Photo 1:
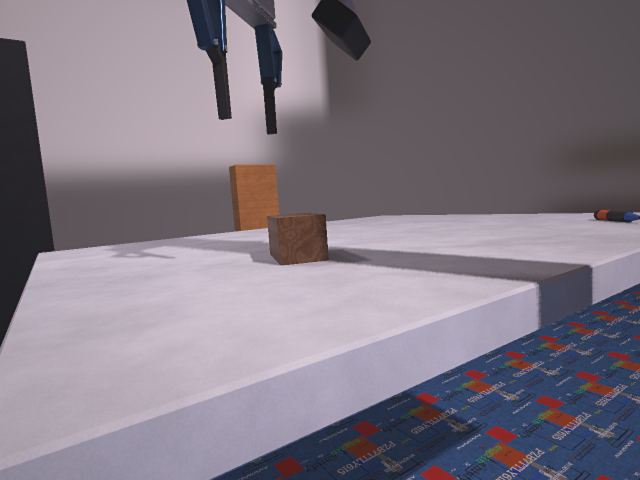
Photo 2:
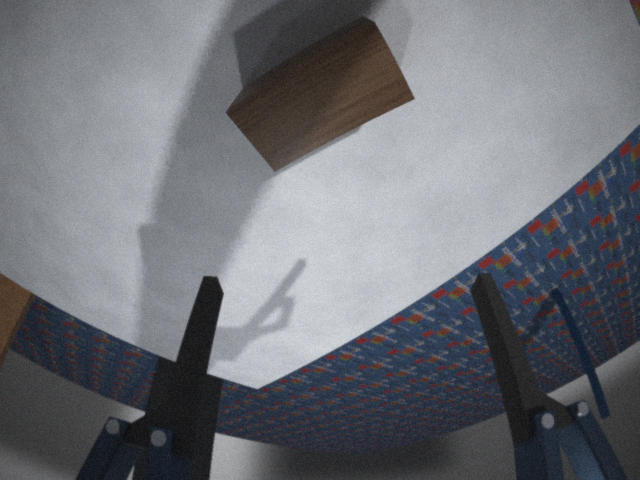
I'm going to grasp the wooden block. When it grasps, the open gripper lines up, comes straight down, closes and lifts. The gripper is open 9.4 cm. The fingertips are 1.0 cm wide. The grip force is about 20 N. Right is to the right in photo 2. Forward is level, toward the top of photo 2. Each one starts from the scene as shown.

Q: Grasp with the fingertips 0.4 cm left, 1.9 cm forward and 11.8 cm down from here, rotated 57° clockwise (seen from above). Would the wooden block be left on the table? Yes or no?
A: No

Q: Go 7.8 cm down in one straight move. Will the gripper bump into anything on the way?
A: No

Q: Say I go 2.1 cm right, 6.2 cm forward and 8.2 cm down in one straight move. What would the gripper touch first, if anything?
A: Nothing

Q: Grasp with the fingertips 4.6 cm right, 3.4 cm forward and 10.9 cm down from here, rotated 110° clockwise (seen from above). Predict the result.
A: The fingers miss it, and close on air.

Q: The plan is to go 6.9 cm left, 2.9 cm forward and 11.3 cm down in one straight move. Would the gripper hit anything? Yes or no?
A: Yes

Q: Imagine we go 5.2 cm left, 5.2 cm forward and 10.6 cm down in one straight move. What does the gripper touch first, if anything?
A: The wooden block

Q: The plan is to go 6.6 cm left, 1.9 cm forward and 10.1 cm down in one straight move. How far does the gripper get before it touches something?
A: About 11.2 cm

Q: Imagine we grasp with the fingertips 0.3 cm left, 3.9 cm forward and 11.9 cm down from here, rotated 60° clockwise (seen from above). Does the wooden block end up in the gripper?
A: Yes.

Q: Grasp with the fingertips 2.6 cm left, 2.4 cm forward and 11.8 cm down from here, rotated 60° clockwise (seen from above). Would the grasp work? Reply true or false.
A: true

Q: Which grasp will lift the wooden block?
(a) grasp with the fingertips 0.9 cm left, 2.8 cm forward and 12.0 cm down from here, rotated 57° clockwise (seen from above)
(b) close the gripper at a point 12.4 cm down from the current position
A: (a)

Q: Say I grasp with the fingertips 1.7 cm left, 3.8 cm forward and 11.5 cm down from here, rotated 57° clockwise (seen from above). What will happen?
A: It's held firmly, and lifts cleanly.

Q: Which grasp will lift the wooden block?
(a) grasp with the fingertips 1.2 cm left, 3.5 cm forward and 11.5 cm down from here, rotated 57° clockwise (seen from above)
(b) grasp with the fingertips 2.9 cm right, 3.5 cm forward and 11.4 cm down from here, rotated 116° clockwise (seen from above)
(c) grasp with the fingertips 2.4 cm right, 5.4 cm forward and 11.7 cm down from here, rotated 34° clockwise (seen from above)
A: (a)
